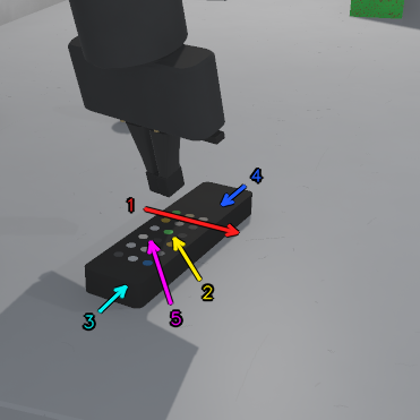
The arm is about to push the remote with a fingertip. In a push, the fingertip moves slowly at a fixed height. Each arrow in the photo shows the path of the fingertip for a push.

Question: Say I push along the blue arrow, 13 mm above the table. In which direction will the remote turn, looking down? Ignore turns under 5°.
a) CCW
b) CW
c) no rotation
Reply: c
